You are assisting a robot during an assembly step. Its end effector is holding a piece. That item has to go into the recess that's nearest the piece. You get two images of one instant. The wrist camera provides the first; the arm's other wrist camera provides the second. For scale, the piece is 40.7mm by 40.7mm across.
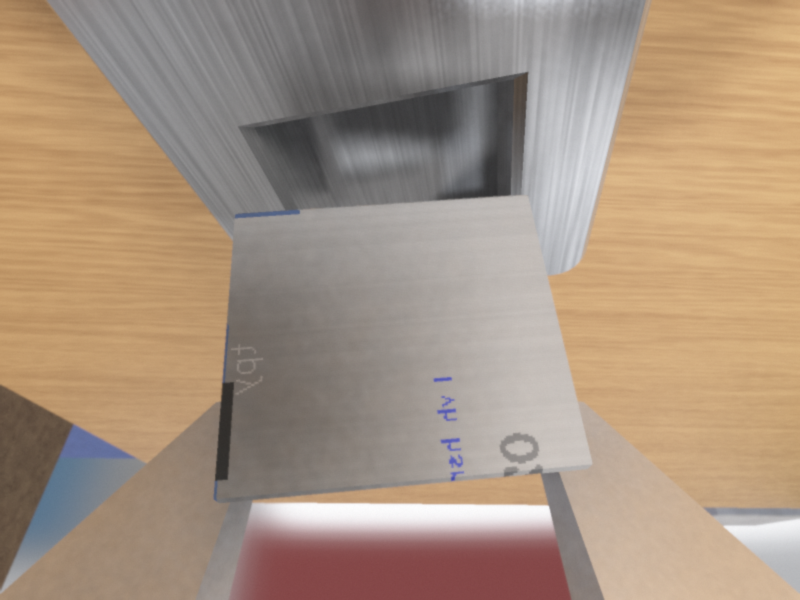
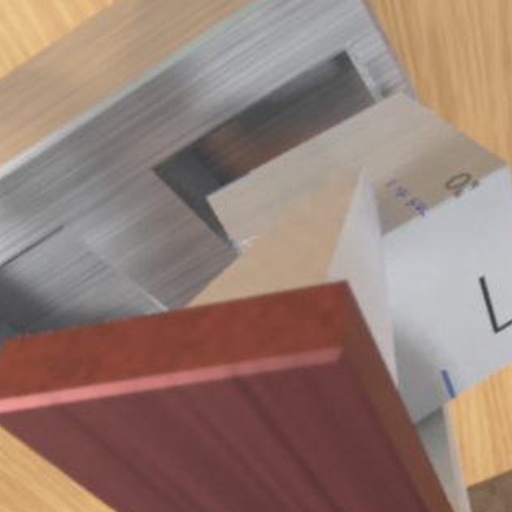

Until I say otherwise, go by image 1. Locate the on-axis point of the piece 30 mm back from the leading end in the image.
(400, 438)
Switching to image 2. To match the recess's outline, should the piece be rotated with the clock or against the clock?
against
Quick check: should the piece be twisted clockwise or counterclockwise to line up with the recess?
counterclockwise
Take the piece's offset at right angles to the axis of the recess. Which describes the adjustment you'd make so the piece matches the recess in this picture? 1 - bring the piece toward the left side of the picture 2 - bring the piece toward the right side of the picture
1
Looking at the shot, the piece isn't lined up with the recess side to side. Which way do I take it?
Left
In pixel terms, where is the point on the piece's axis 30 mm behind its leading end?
(411, 304)
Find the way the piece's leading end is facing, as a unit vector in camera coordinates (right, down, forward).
[-0.45, -0.52, 0.73]
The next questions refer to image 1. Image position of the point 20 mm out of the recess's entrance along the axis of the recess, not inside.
(403, 293)
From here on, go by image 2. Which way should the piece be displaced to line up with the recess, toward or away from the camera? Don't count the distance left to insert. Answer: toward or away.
toward
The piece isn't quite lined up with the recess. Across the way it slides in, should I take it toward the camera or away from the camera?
toward
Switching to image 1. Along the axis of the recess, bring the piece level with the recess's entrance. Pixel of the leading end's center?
(387, 220)
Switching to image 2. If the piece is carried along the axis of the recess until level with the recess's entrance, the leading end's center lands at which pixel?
(328, 191)
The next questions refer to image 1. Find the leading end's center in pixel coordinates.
(386, 267)
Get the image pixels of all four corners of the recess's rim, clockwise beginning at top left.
(252, 133), (515, 85), (509, 262), (334, 283)
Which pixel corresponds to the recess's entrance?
(402, 208)
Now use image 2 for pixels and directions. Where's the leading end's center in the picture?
(341, 225)
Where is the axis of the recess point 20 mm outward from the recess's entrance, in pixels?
(331, 244)
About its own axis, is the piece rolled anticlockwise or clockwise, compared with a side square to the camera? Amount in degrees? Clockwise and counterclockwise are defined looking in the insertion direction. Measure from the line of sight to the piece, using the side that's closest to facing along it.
clockwise, 14 degrees
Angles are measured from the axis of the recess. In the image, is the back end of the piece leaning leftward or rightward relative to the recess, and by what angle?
Rightward, 12°
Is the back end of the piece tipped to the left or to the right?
right
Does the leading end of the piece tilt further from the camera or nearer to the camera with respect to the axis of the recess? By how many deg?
further, 5 degrees
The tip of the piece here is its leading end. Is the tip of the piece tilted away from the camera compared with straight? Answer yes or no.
yes
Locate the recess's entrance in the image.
(310, 186)
